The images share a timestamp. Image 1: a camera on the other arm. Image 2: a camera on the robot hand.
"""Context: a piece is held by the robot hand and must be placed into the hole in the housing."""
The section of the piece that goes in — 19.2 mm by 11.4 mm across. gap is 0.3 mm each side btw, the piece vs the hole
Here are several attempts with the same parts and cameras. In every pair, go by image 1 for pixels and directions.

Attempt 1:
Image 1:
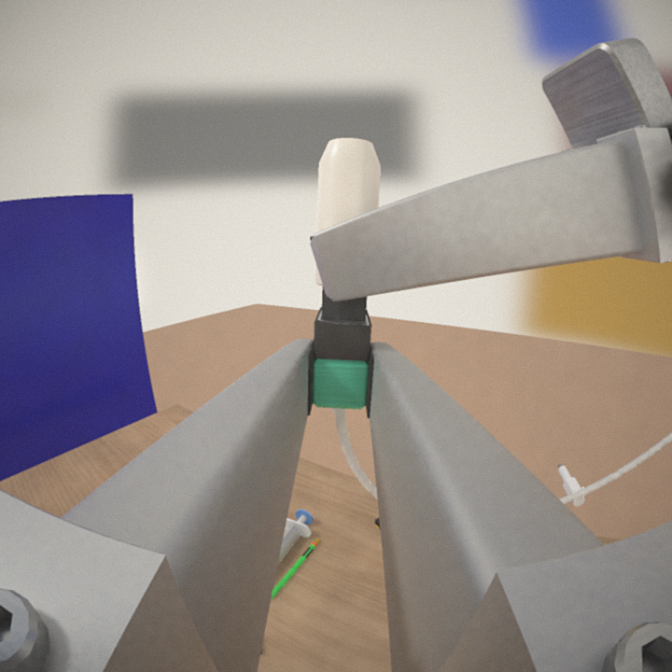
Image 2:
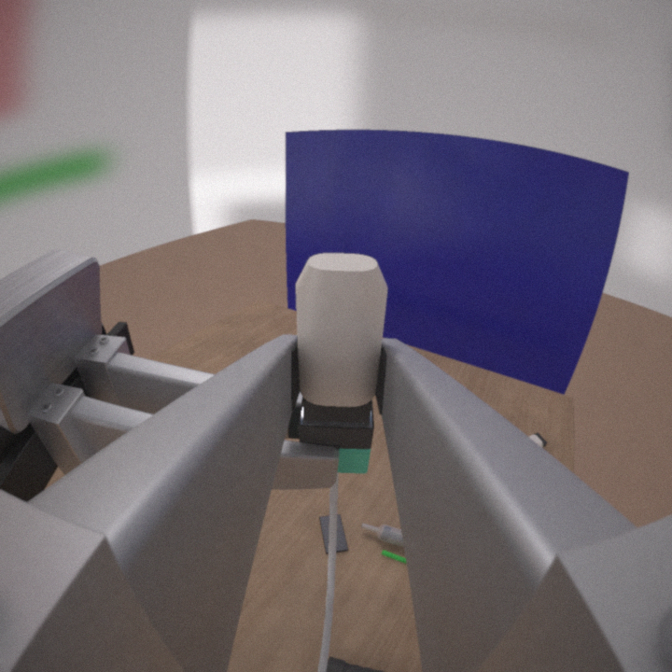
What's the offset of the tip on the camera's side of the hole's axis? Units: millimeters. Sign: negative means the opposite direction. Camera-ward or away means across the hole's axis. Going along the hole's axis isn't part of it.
0
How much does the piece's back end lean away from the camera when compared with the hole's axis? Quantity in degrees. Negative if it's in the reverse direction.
0.0

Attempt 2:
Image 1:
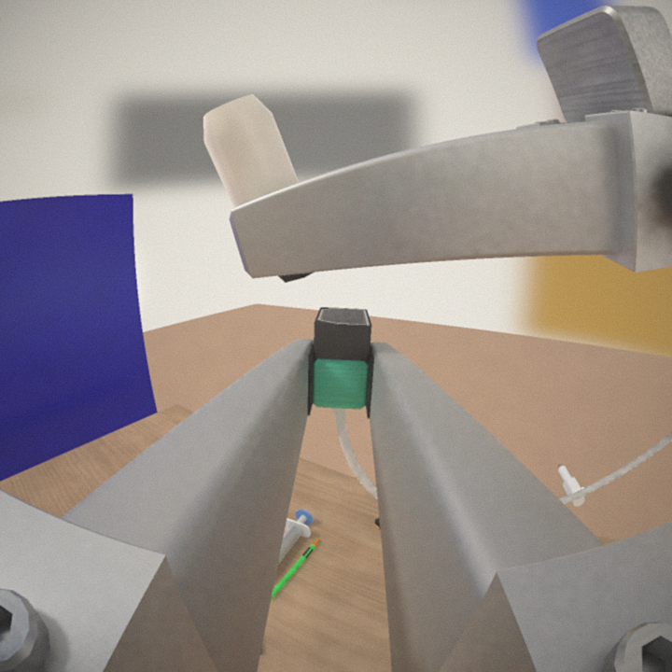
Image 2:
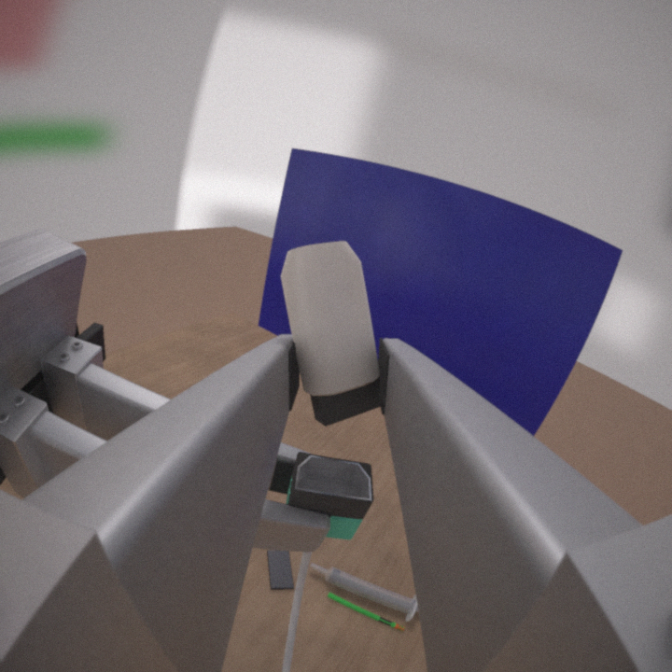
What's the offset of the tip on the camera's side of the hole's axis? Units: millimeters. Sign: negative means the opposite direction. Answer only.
-1
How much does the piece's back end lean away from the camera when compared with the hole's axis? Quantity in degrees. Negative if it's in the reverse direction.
-23.0

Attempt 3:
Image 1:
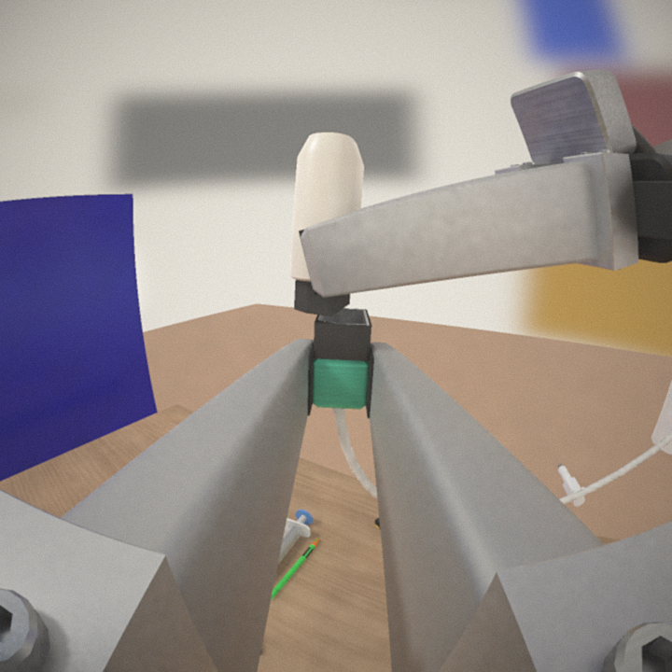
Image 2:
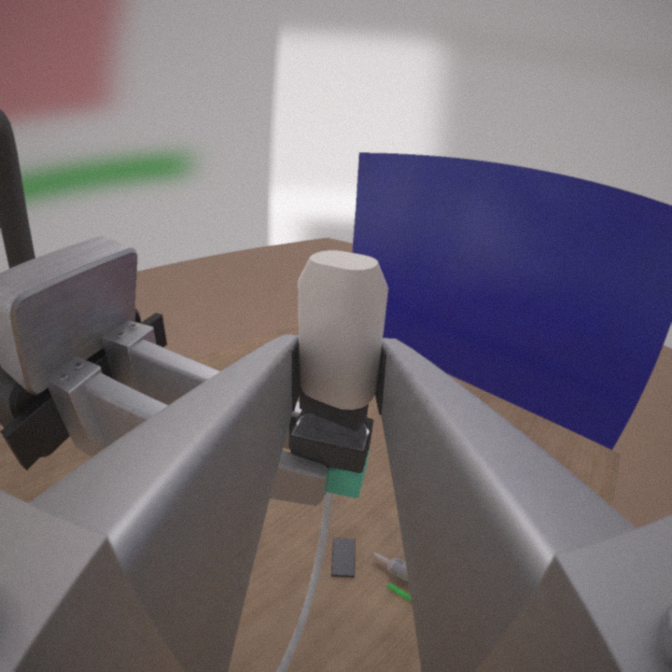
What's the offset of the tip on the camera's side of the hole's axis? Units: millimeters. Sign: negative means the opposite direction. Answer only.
0
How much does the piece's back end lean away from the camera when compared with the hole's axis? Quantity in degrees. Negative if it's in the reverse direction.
0.0
